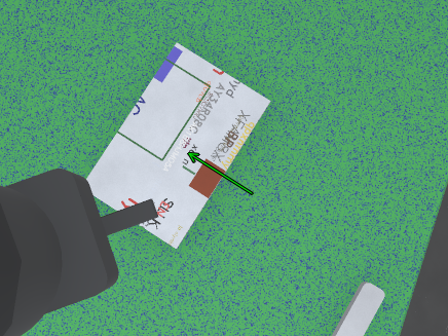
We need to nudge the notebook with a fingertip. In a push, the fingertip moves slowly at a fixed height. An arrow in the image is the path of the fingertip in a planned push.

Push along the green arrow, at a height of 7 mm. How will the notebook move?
It slides along with almost no turn.
